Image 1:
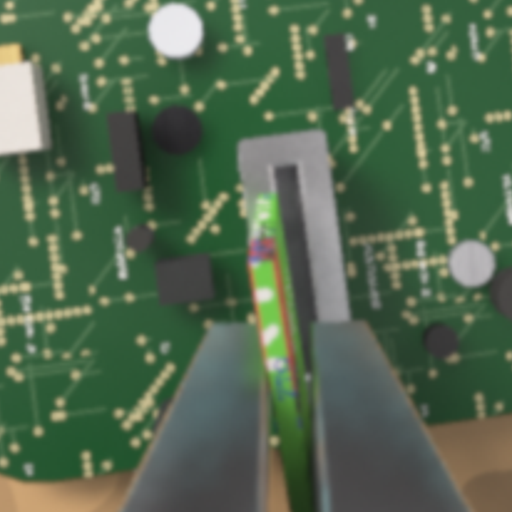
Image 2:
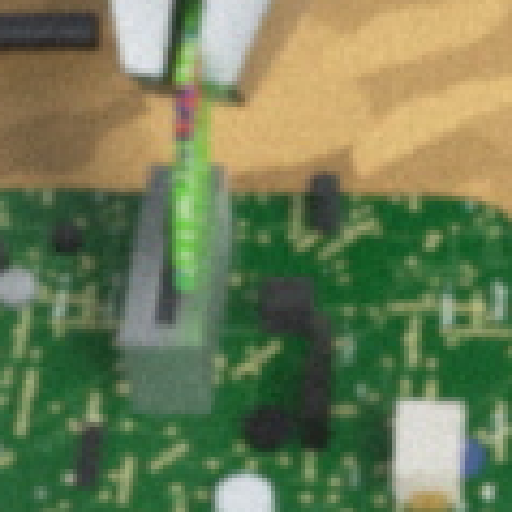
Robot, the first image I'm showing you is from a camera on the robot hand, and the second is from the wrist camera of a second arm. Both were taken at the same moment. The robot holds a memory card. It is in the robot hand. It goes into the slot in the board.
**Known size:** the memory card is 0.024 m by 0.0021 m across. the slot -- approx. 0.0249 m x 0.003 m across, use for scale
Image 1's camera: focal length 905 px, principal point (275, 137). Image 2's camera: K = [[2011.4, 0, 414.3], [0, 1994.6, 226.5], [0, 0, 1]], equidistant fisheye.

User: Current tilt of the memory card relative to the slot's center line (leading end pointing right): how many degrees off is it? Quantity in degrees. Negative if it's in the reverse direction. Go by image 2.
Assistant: -6

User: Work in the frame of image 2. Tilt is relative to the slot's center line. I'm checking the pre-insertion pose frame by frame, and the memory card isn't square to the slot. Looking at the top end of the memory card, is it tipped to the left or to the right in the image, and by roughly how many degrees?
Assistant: To the right, about 6°

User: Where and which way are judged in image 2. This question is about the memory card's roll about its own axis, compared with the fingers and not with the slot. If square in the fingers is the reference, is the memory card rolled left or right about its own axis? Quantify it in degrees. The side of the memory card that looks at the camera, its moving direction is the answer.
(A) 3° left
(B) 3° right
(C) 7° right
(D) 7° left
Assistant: C

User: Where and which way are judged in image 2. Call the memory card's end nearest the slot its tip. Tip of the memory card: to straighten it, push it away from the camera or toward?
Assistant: Away

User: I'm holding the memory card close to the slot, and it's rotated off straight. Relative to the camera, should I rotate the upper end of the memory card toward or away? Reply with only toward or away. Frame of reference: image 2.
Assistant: toward

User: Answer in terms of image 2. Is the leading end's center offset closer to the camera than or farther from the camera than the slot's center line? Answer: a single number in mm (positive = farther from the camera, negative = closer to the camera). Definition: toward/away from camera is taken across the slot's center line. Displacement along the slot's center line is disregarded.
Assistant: 1.7

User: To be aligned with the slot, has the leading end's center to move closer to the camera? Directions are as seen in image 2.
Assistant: yes

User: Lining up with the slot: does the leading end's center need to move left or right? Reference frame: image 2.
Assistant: left

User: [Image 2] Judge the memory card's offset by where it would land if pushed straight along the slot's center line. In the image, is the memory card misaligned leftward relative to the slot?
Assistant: No

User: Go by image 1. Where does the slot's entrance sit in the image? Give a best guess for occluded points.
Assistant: (299, 270)

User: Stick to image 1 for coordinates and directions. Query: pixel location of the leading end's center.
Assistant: (283, 293)

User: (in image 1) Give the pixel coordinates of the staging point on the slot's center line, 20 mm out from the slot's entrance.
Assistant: (314, 295)

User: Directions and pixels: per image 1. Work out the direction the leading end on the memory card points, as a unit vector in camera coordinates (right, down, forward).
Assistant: [0.01, -0.11, 0.99]

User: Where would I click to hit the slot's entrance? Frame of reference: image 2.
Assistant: (174, 250)

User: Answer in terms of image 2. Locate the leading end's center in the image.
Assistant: (192, 229)

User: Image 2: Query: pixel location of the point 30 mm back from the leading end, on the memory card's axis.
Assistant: (192, 39)

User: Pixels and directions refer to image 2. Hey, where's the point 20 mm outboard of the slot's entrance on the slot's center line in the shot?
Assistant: (159, 140)

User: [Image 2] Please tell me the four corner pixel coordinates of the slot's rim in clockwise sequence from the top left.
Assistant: (174, 182), (196, 183), (174, 322), (151, 322)

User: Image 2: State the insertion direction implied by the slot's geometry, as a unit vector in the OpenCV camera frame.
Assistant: [0.01, 0.69, 0.72]

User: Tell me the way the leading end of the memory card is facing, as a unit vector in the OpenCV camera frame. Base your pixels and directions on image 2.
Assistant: [-0.07, 0.77, 0.63]

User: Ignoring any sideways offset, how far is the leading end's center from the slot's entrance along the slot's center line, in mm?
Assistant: 1.6 mm

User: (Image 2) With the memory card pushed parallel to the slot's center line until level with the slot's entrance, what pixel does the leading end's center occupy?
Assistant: (193, 238)

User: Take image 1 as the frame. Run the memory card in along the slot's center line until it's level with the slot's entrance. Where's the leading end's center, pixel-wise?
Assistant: (282, 291)

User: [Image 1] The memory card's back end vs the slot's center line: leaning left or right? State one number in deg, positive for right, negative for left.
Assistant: -3

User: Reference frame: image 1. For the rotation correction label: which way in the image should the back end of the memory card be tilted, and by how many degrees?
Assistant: Right, 3°

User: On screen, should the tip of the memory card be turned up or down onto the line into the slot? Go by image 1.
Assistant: down

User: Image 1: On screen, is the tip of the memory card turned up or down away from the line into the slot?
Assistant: up

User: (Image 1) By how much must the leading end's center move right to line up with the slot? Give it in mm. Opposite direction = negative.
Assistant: 2.0

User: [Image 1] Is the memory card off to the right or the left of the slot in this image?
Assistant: The left
